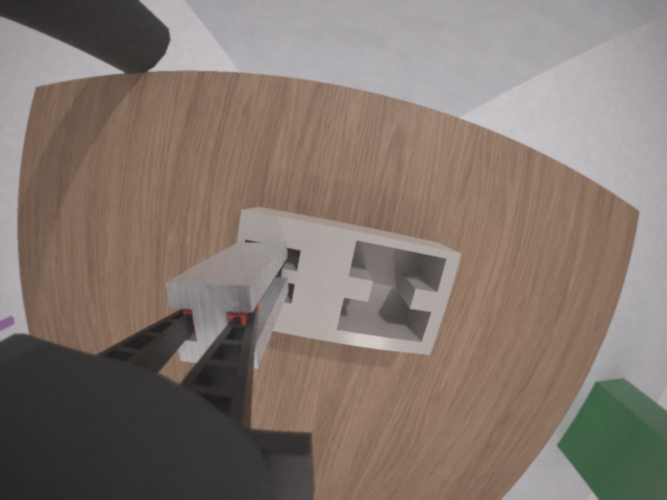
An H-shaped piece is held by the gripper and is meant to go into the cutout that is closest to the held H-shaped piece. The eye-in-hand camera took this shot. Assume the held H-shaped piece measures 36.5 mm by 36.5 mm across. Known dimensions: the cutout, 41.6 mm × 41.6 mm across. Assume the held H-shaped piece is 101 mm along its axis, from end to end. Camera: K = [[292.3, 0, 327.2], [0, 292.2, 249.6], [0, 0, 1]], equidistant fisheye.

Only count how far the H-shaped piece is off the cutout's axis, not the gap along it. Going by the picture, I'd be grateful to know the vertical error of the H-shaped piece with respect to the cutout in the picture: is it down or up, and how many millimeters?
Up, 4.0 mm
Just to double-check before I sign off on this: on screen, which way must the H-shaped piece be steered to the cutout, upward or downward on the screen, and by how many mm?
Downward, 4.0 mm
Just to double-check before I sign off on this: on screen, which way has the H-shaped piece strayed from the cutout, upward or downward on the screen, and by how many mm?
Upward, 4.0 mm
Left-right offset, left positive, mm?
3.7 mm
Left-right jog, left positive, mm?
-3.7 mm
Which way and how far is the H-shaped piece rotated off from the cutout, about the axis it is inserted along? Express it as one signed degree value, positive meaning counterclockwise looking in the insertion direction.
+11°
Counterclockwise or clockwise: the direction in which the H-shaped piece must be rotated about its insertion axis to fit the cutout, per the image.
clockwise
